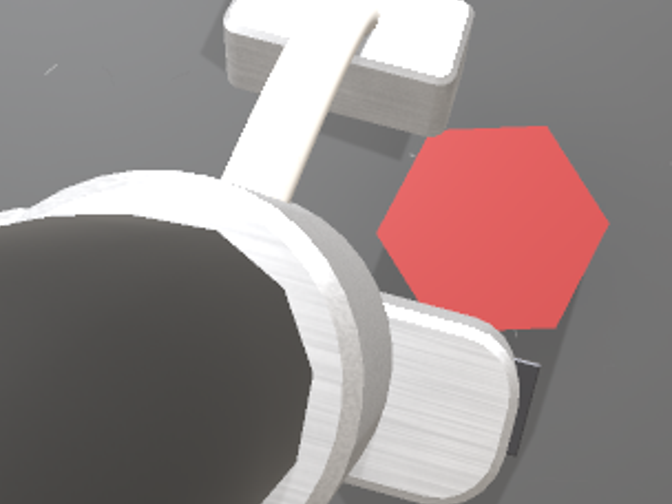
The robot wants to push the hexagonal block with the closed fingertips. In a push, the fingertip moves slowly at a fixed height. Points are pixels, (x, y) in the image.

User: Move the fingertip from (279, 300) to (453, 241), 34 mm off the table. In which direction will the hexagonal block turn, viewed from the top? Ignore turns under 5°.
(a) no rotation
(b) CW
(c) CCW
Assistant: a
